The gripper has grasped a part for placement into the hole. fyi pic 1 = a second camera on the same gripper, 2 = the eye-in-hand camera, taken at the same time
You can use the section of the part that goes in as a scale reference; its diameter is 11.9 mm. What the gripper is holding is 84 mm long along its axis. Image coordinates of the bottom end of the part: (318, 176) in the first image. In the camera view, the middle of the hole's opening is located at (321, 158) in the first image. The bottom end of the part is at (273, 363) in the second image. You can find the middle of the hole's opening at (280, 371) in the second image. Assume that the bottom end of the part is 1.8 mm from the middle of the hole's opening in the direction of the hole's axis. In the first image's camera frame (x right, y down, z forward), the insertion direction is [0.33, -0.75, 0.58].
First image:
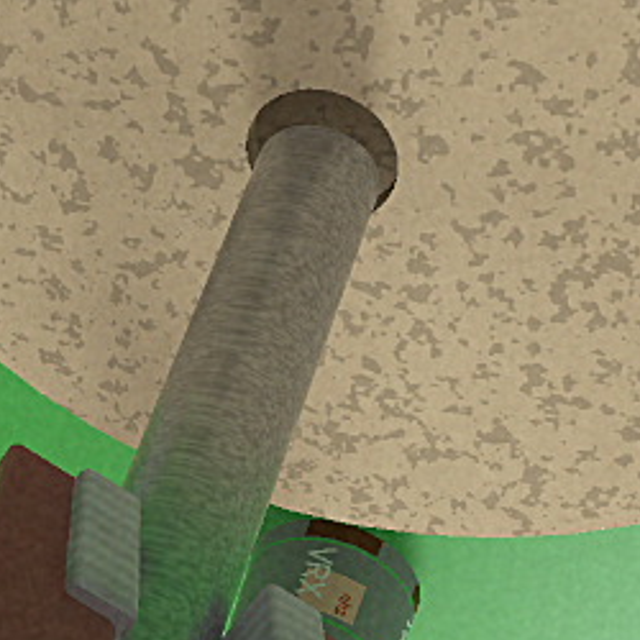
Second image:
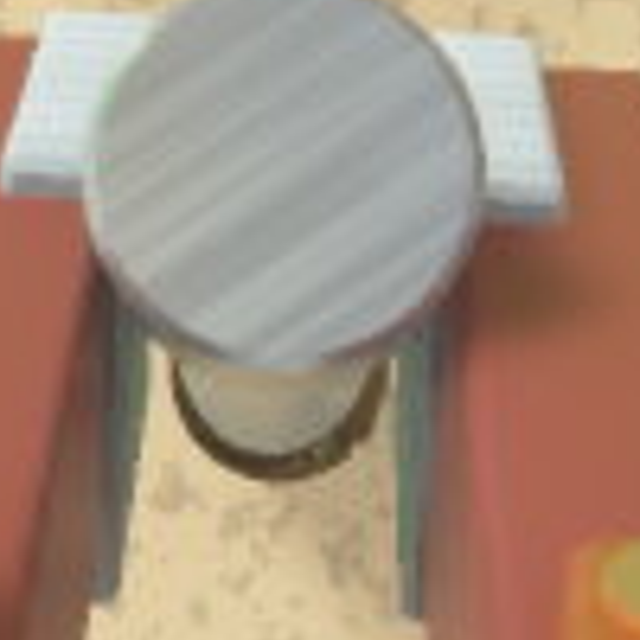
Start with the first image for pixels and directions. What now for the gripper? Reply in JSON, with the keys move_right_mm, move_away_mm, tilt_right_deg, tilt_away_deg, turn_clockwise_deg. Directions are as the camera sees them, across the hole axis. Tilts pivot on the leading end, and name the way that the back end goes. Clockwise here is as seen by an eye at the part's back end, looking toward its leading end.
{"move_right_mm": -0.4, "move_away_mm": -0.6, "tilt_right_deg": -2, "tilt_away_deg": -5, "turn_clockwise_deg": 0}
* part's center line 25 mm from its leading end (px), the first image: (244, 367)
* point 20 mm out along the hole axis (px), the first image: (260, 291)
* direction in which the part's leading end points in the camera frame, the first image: [0.32, -0.80, 0.51]
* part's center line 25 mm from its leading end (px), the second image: (275, 327)
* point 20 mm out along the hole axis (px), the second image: (301, 367)
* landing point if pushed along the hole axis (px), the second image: (271, 363)
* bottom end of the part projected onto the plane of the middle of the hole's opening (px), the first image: (323, 164)
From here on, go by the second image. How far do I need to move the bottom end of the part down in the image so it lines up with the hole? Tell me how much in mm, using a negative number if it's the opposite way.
0.5
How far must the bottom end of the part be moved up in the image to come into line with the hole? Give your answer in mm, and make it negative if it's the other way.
-0.5
